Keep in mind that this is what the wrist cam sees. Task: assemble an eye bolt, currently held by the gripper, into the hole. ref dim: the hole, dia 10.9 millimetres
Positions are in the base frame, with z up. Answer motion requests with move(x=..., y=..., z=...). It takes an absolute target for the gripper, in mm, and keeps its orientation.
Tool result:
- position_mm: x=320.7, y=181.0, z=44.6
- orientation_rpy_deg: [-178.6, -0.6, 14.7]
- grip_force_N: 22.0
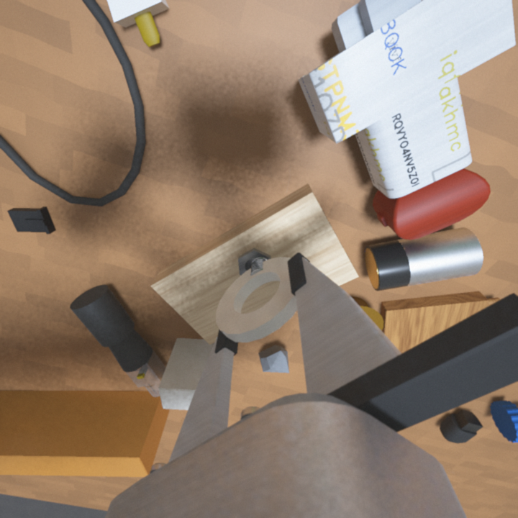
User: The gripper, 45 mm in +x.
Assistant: move(x=365.7, y=181.0, z=44.6)
